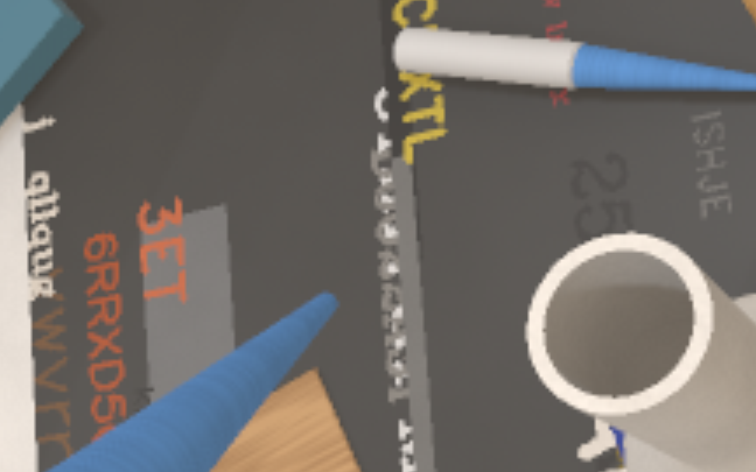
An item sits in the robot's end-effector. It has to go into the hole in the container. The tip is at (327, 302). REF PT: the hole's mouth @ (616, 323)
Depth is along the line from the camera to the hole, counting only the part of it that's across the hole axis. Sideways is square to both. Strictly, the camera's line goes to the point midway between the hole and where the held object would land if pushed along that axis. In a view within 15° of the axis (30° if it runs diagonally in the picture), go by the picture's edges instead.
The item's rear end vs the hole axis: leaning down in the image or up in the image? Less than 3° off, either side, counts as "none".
down

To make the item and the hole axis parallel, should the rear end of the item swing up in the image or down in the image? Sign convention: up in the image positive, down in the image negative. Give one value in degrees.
27

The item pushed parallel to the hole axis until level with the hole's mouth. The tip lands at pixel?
(394, 335)

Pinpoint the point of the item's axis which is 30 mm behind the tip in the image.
(176, 441)

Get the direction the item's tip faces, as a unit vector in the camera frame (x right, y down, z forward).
[0.47, -0.45, 0.76]

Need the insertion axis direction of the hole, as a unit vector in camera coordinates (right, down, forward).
[0.53, 0.09, 0.85]

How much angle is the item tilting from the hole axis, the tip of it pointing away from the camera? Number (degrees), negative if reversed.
18

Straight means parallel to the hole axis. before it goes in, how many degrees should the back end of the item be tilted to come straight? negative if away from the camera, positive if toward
-18°

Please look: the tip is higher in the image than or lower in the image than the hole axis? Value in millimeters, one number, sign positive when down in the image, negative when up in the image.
11

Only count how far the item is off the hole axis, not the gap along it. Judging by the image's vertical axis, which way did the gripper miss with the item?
Down

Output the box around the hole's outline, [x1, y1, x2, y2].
[543, 250, 694, 397]

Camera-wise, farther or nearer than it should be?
Farther

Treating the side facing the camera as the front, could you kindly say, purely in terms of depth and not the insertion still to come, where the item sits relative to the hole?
Behind it

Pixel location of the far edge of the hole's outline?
(555, 289)
